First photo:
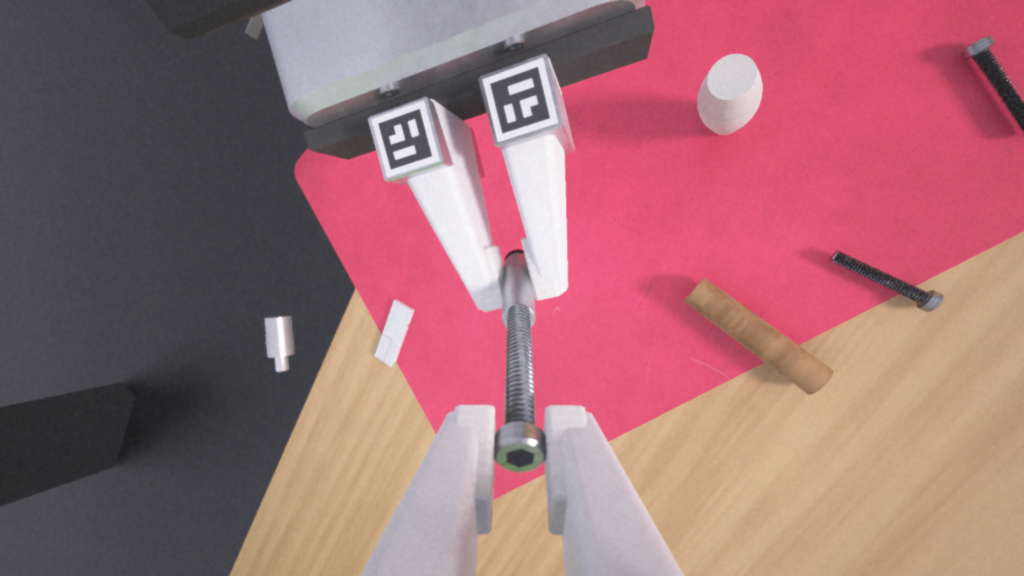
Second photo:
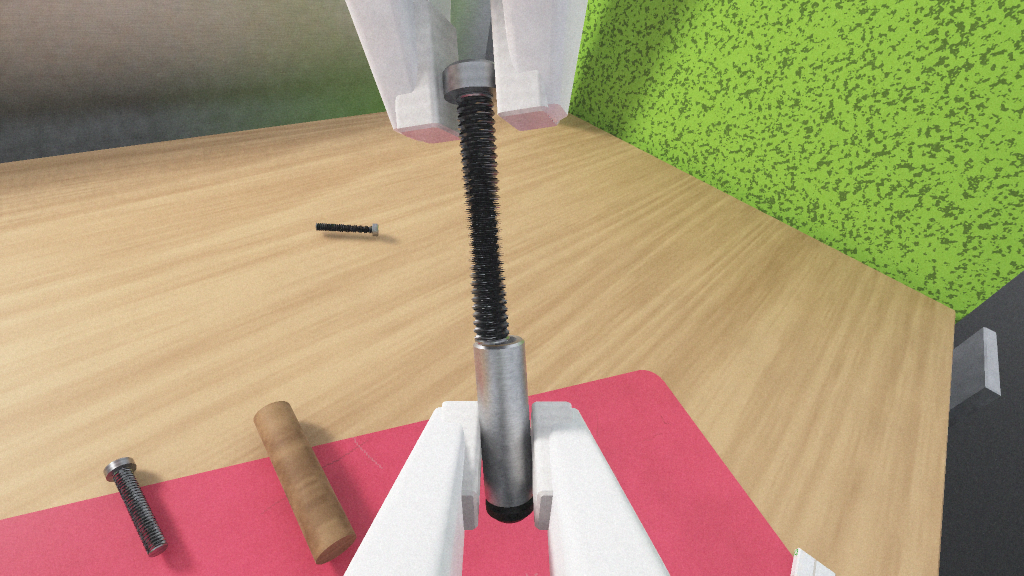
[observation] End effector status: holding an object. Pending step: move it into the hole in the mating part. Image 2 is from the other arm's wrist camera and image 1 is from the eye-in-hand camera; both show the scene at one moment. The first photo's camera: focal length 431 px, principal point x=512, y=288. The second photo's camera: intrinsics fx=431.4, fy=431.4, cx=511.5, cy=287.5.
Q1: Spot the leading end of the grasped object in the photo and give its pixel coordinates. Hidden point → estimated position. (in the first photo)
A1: x=518, y=311

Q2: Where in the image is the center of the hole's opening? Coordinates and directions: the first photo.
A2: x=518, y=319

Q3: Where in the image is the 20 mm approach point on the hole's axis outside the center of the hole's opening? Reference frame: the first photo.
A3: x=519, y=375

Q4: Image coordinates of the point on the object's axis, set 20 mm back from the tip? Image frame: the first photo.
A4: x=519, y=367

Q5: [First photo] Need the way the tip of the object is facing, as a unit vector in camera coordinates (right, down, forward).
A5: [0.01, -0.55, 0.84]

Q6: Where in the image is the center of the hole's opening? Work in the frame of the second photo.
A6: x=498, y=340

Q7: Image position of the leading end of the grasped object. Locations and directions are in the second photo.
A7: x=492, y=340

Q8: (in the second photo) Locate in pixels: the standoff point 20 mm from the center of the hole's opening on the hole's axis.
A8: x=490, y=222

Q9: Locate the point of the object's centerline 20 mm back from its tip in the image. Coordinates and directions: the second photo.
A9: x=483, y=217

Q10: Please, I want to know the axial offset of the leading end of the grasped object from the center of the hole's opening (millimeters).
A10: 0.8

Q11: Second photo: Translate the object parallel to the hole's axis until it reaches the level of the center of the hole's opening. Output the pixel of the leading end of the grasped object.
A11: x=492, y=345

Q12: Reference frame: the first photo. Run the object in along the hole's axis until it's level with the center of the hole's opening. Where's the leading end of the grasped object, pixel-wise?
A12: x=518, y=310

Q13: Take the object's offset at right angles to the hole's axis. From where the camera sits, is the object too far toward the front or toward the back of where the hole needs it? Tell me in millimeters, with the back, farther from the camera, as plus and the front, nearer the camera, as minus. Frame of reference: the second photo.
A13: -2.9 mm

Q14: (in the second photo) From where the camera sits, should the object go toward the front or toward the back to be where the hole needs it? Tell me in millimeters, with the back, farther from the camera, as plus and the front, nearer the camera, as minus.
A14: +2.9 mm

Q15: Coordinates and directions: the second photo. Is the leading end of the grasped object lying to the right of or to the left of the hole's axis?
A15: left

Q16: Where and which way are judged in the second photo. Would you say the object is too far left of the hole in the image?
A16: Yes
